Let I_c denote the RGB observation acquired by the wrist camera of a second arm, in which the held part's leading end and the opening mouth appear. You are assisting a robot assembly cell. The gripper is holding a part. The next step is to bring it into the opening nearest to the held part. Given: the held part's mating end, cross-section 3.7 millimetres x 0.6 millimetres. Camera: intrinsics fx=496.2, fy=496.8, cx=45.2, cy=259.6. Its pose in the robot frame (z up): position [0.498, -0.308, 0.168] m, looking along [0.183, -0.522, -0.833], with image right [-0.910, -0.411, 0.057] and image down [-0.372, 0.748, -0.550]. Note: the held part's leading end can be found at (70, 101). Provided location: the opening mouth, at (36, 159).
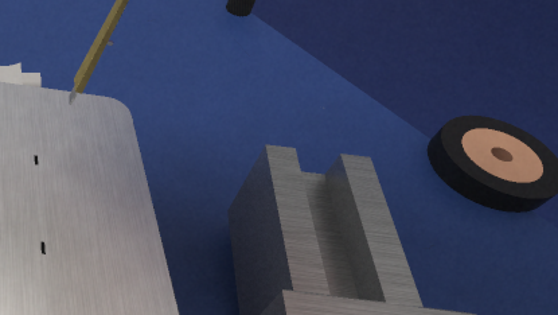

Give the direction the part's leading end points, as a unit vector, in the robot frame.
[0.27, 0.18, -0.95]
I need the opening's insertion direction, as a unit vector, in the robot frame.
[0.14, 0.08, -0.99]
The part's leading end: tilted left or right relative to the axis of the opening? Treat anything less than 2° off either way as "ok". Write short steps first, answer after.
Leading end at (70, 101)
20 mm back along its center line: (102, 38)
If it were straight, that would be at (90, 37)
The difference has a component of 12.3 px right
At about 3.95 px/mm, that's 12.3 / 3.95 = 3.1 mm
Its tail end leans asin(3.1 / 20) = 9° that way, so its leading end points left
Final answer: left
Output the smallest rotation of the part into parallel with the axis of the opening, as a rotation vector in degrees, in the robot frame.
[-6, 8, 0]
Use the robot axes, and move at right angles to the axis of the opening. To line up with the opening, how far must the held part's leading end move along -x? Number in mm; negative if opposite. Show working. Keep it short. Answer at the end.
Move right ≈ -4.7 mm, along [-0.97, -0.21, -0.15]
Move farther from the camera ≈ -2.3 mm, along [0.22, -0.97, -0.04]
x: -4.7 × -0.97 + -2.3 × 0.22 = 4.1 mm
Final answer: -4.1
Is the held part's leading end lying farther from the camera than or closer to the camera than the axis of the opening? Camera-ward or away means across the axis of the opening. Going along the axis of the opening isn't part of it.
farther
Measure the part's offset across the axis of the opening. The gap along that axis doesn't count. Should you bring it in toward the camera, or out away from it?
In toward the camera
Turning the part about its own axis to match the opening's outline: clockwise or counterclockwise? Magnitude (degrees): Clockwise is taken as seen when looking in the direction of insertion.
Can't tell exactly from this view: somewhere between 24° clockwise and 15° counterclockwise. I'd look again from closer, or from another side.
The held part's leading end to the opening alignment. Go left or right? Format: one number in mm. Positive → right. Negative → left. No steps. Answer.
-4.7
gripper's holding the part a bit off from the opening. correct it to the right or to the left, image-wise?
to the left
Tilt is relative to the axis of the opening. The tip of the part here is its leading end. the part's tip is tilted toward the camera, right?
yes
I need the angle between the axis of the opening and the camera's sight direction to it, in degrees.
46°
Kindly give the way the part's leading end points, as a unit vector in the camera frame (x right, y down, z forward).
[-0.38, 0.55, 0.75]
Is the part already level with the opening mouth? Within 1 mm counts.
no
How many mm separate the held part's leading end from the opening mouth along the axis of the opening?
23.4 mm
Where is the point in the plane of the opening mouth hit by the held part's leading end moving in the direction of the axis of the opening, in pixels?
(51, 159)
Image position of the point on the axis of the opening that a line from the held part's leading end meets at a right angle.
(52, 100)
